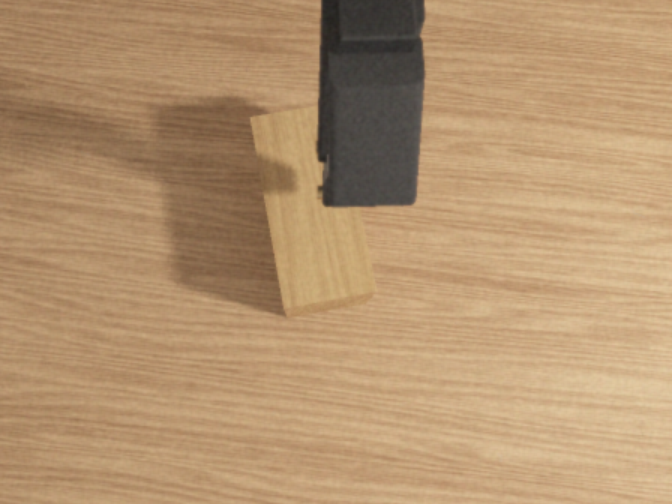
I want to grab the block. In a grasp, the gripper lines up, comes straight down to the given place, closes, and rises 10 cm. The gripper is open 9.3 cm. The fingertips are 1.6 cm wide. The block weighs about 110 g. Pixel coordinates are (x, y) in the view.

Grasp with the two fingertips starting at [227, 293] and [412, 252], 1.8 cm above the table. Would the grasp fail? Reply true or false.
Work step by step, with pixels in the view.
Way in: clear.
The fingers overlap it by 3.2 cm from their tips.
Width at the pads: 4.1 cm
Once gripped, the pads press on it head-on.
Weight: about 110 g
Center of mass: [311, 215], 2.7 cm horizontally from the middle of where it's gripped
The pads can hold that.
Answer: false
